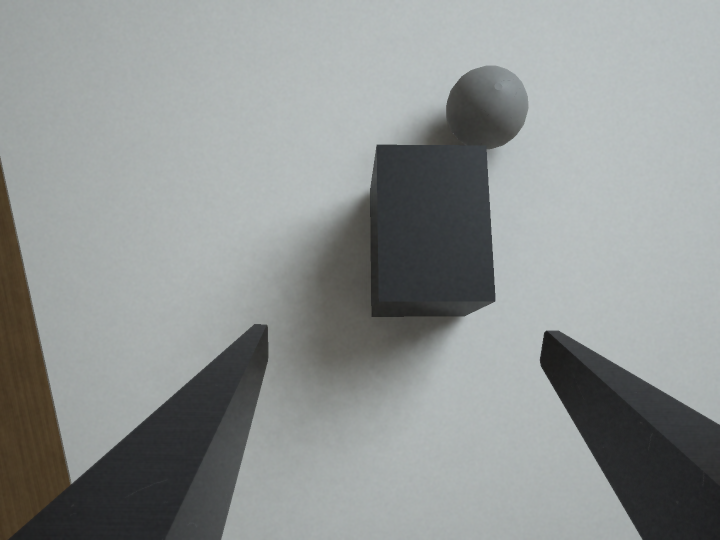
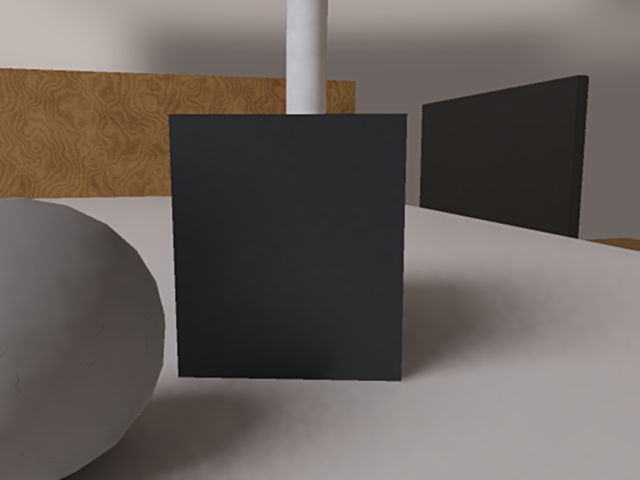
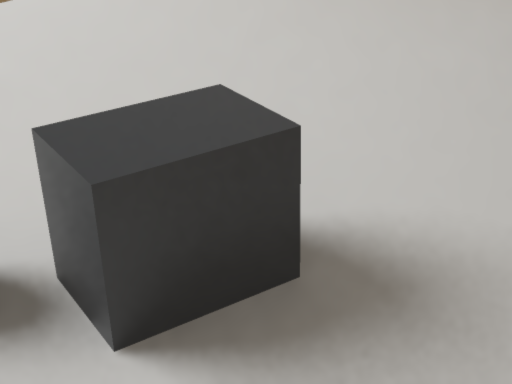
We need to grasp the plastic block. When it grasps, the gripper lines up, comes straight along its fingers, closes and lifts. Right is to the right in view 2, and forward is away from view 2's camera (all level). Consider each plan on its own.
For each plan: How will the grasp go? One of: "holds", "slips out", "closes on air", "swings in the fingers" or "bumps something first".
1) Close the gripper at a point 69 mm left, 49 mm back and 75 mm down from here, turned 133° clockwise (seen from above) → closes on air
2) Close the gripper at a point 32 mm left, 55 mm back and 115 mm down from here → holds
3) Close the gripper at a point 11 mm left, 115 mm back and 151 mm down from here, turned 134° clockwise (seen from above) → slips out
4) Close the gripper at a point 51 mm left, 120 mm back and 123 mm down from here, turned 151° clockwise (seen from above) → bumps something first
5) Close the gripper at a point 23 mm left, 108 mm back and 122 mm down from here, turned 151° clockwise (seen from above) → slips out
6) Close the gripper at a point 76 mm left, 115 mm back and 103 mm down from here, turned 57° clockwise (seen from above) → closes on air
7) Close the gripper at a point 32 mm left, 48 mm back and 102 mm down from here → holds
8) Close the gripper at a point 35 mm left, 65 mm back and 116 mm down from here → holds
